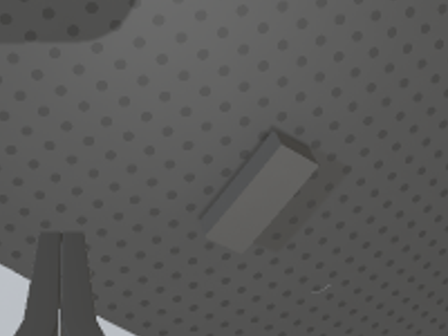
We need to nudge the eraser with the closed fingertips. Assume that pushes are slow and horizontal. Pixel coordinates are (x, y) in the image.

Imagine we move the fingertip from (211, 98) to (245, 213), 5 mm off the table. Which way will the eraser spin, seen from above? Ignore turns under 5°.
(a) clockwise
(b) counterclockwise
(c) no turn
b
